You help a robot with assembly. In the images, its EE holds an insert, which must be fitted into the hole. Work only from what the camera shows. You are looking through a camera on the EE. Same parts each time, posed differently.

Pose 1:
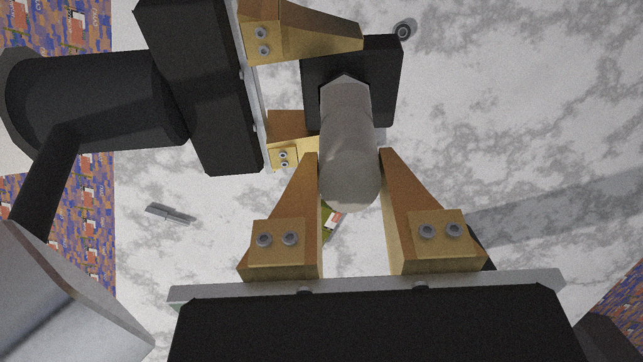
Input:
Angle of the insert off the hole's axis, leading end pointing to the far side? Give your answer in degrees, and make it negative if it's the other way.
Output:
-1
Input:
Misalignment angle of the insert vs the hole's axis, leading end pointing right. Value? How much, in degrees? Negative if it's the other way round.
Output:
1
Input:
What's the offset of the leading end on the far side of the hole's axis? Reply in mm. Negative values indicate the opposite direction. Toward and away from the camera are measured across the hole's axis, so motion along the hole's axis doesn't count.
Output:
-4.3

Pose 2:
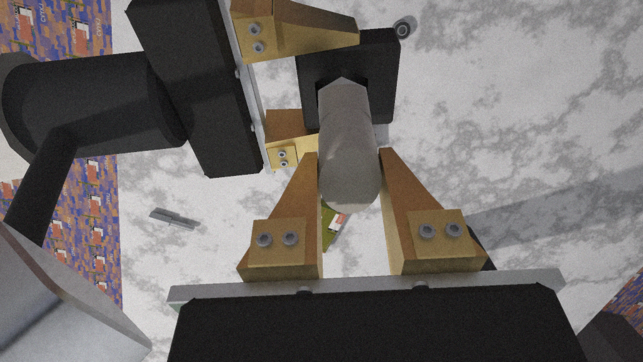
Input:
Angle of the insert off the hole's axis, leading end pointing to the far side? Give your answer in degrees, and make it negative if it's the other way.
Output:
0
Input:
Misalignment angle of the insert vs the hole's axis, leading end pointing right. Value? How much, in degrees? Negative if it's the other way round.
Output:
0
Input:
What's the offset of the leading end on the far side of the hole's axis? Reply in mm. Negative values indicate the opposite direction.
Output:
0.0

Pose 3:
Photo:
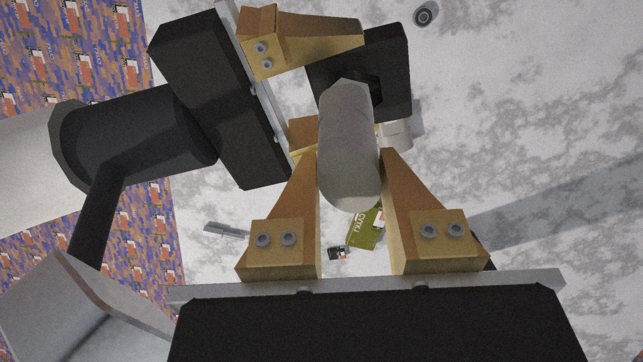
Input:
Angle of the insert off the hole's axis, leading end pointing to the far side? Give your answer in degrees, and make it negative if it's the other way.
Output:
1
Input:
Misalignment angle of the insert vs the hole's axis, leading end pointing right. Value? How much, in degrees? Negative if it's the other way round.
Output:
2
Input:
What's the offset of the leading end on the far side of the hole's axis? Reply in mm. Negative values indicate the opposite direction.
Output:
-2.2

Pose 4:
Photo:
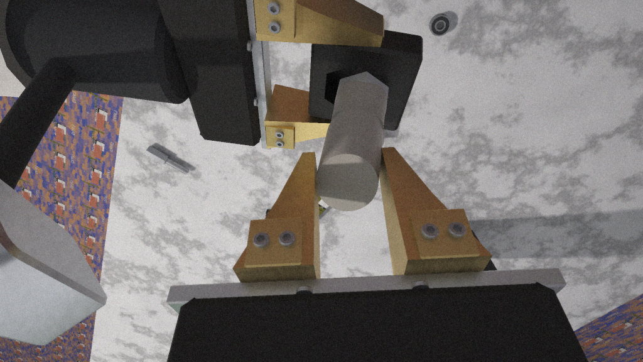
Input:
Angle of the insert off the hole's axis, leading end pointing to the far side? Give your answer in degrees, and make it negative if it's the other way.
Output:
0
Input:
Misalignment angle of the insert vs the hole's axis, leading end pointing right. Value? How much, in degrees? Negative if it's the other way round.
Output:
0

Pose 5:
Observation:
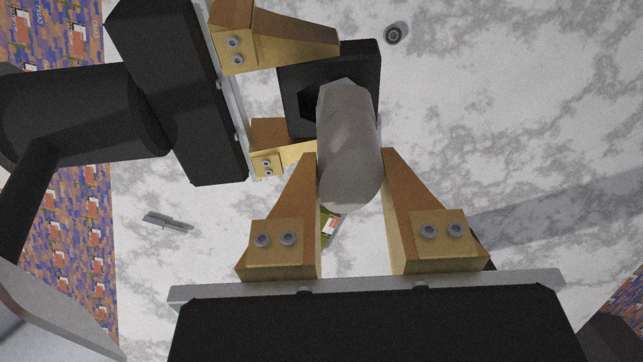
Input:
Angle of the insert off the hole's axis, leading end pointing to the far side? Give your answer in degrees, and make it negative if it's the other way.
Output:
0
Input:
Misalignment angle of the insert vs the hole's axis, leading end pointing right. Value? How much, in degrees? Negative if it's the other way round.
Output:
-1
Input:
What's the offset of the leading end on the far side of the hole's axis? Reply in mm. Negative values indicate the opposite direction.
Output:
-2.9

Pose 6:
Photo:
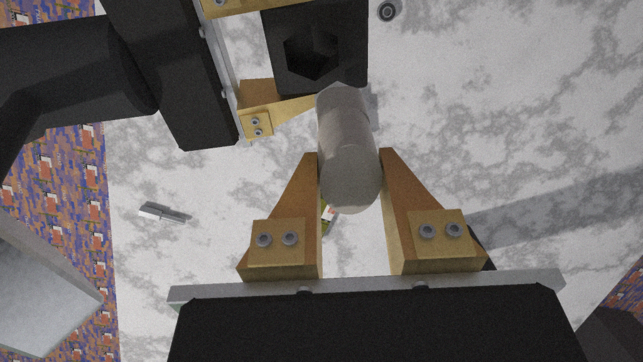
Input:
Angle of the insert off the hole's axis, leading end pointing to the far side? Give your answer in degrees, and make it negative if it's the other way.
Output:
2
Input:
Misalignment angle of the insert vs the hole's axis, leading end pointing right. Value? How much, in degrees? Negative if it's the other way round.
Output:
-2
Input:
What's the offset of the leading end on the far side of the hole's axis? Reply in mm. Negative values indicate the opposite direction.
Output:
19.7

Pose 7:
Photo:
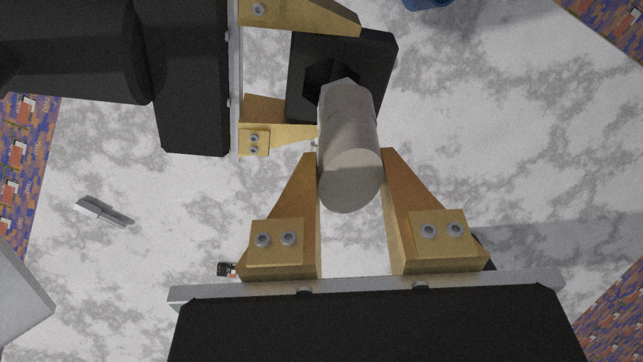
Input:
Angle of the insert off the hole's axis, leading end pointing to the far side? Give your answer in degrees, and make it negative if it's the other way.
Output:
-7
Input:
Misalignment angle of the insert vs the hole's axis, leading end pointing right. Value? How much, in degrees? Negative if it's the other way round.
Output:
-1
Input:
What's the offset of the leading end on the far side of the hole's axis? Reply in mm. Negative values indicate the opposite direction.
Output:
6.7

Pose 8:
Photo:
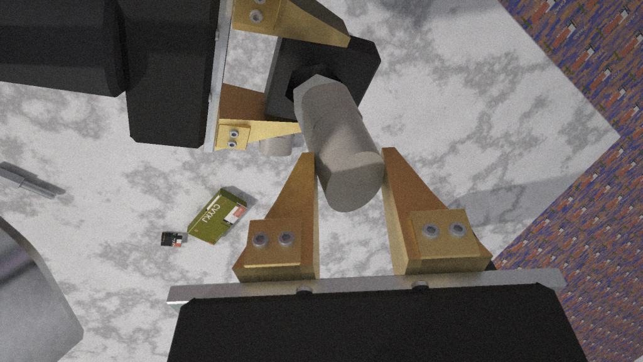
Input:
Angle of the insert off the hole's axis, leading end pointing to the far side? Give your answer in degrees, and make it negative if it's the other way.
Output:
-4
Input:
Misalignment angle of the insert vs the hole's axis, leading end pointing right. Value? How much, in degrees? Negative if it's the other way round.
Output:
-10
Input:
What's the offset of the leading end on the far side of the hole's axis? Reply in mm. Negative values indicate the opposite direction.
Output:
-2.0
